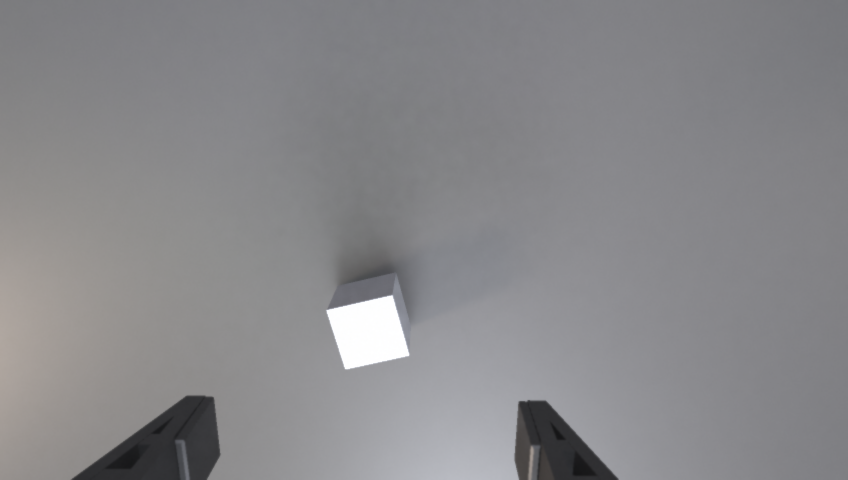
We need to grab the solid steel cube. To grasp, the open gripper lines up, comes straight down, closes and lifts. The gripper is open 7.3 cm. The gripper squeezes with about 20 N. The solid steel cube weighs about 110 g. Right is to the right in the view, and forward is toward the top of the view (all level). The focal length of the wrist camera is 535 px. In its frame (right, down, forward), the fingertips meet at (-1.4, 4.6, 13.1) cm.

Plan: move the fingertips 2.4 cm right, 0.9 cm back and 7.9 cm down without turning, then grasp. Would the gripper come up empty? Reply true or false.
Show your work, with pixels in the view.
Open fingertips: (358, 322) and (545, 324)
Their height above the table: 1.1 cm
Way in: a finger hits the solid steel cube at (349, 357).
Answer: true
